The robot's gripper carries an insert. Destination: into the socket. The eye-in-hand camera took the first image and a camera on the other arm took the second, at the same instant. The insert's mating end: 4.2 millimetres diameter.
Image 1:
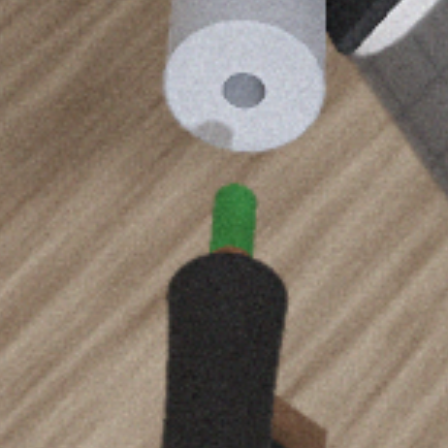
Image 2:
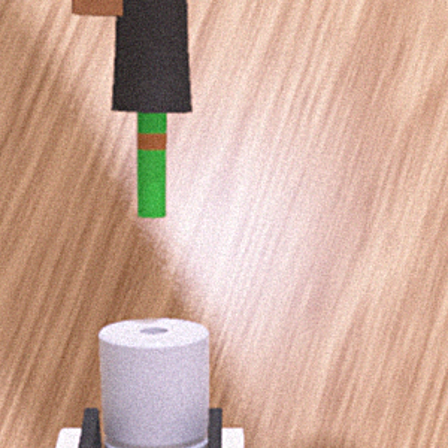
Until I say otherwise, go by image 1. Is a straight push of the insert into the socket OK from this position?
Yes. It's lined up and straight, so slide it straight in.
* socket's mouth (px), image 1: (243, 90)
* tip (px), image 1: (235, 200)
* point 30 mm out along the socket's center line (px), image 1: (230, 296)
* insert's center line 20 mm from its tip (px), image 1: (224, 342)
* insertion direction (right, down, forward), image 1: [0.02, -0.79, 0.61]
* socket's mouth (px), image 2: (153, 330)
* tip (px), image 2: (151, 216)
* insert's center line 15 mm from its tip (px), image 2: (151, 105)
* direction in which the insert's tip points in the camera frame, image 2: [-0.03, 0.93, 0.37]
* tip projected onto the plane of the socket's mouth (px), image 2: (154, 330)
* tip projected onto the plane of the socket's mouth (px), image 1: (242, 90)
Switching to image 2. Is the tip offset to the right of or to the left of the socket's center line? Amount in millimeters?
0 mm
